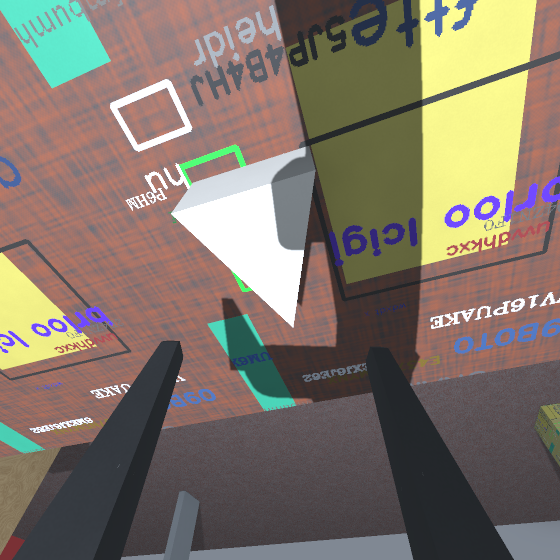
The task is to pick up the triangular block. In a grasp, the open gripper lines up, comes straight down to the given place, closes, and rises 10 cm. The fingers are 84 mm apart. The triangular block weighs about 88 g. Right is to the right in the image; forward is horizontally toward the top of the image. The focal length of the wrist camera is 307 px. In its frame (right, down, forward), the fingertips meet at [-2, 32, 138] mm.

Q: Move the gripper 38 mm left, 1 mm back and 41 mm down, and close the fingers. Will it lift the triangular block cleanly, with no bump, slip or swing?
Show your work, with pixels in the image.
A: Open fingertips: [133, 292] and [283, 296]
Their height above the table: 26 mm
Way in: a finger hits the triangular block at [293, 304].
Answer: No

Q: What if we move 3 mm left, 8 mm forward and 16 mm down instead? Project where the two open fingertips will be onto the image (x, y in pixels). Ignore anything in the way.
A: [182, 311] and [357, 316]

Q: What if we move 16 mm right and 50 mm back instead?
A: [227, 410] and [380, 414]

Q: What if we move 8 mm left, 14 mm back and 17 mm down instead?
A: [180, 341] and [341, 346]

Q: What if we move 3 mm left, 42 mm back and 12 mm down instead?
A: [196, 382] and [345, 386]

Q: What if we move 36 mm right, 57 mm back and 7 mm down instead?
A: [266, 405] and [411, 409]

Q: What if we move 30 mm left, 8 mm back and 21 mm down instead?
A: [138, 326] and [299, 331]

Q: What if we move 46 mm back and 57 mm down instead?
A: [216, 328] and [338, 332]
